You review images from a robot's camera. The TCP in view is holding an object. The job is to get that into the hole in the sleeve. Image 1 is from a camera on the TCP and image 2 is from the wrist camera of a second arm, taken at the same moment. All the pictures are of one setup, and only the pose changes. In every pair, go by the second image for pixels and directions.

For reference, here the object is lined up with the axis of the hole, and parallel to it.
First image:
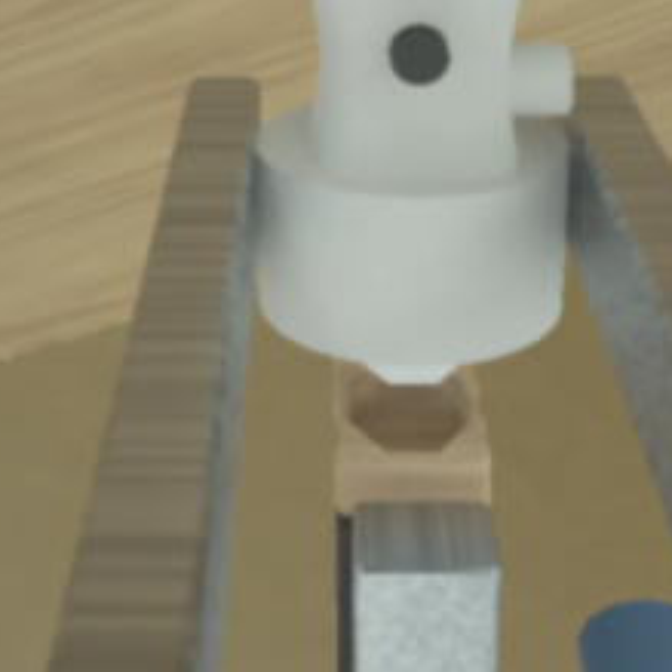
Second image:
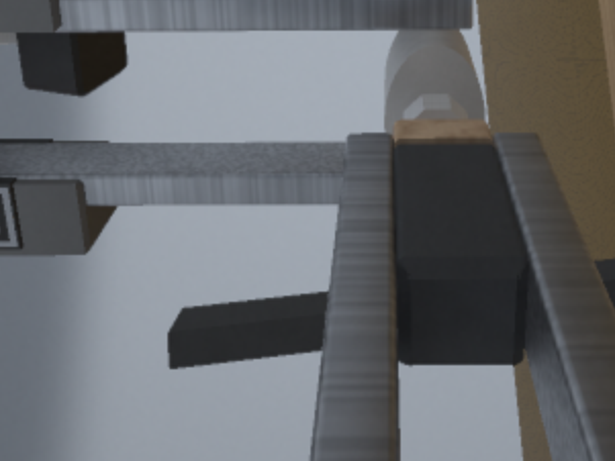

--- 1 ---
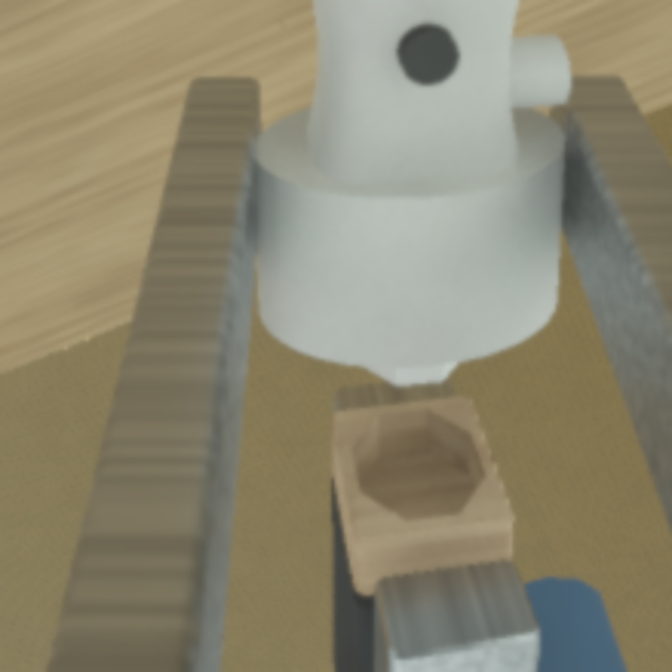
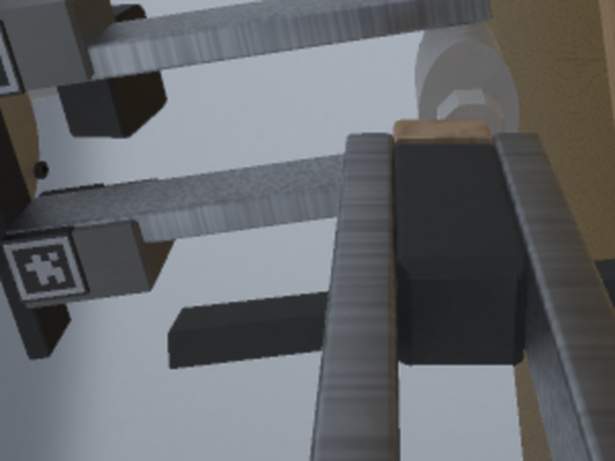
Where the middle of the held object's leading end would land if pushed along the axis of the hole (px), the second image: (478,157)
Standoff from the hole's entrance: 0.0094 m

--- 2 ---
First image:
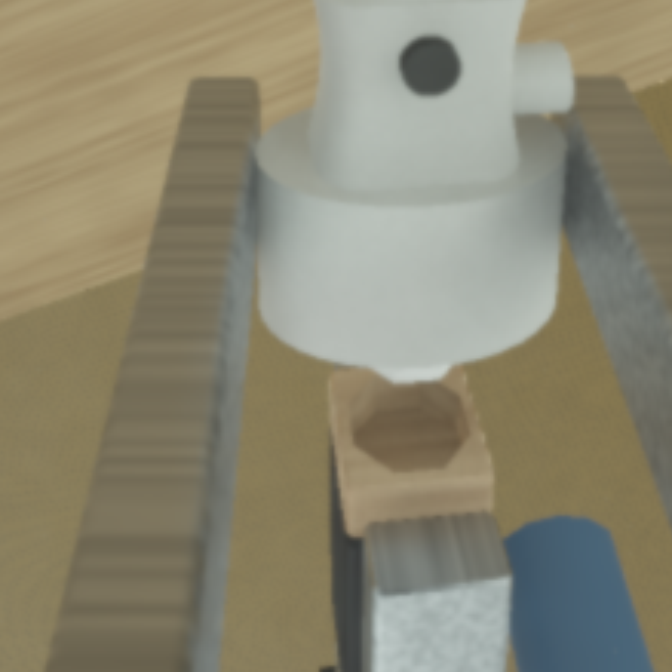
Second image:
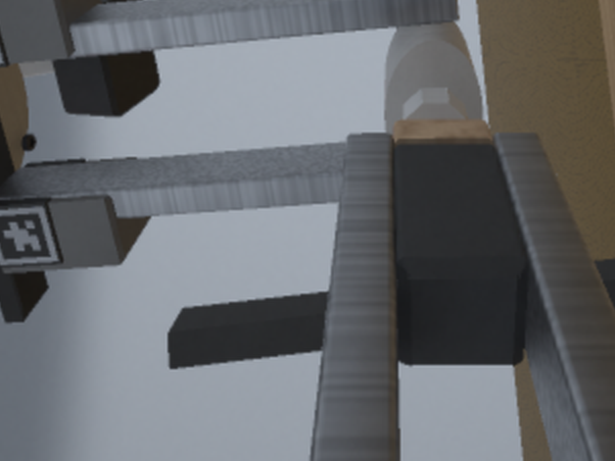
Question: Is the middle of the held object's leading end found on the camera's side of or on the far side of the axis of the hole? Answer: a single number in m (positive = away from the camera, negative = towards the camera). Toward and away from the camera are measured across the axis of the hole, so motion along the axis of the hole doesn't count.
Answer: 0.0003
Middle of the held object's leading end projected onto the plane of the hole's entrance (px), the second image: (440,162)
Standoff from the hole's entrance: 0.0120 m

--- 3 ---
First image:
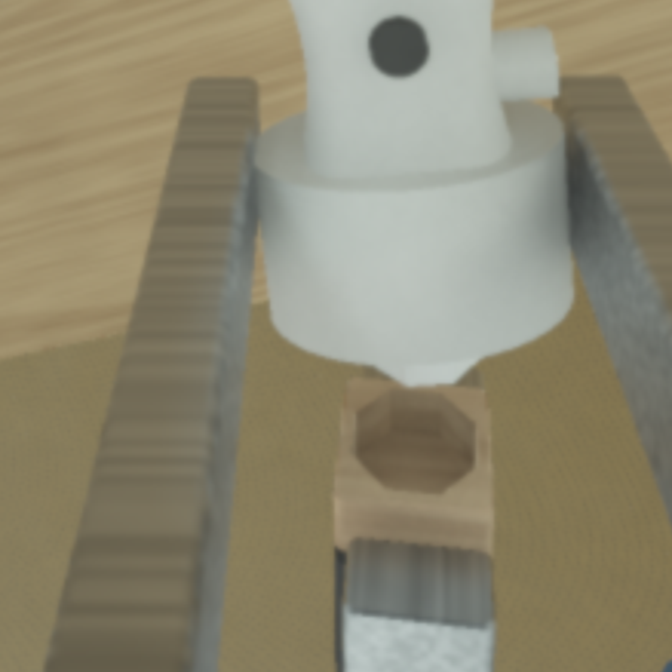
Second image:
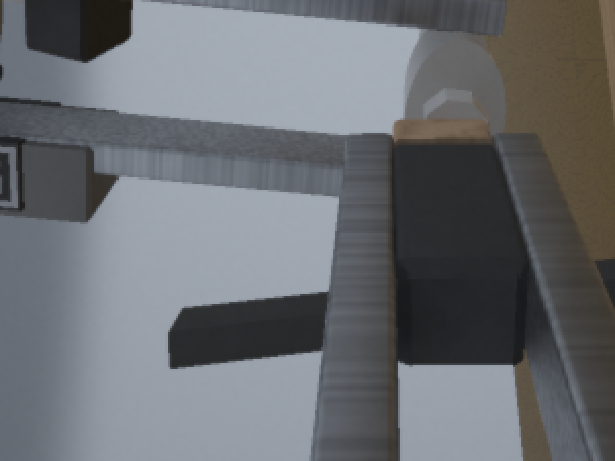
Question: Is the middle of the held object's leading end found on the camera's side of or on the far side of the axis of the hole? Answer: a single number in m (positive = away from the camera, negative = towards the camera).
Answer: -0.0003
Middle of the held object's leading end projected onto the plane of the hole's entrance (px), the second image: (461,155)
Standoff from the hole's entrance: 0.0093 m

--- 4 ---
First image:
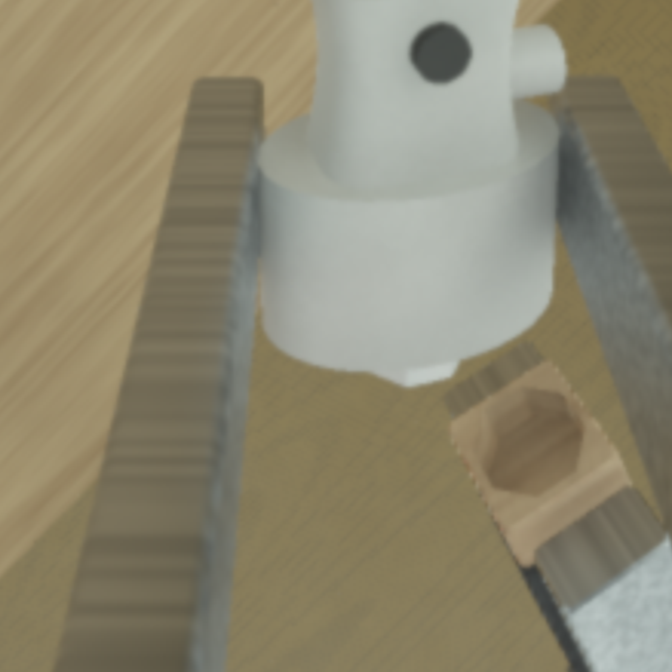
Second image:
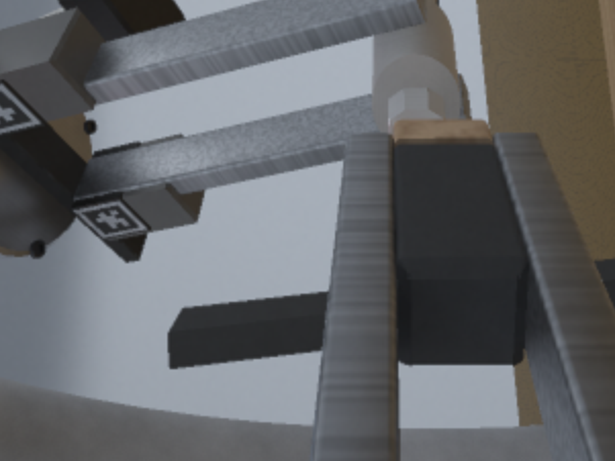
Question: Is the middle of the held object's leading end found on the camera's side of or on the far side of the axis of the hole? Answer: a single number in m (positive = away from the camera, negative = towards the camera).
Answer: 0.0076
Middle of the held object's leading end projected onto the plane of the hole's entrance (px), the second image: (423,199)
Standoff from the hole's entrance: 0.0277 m
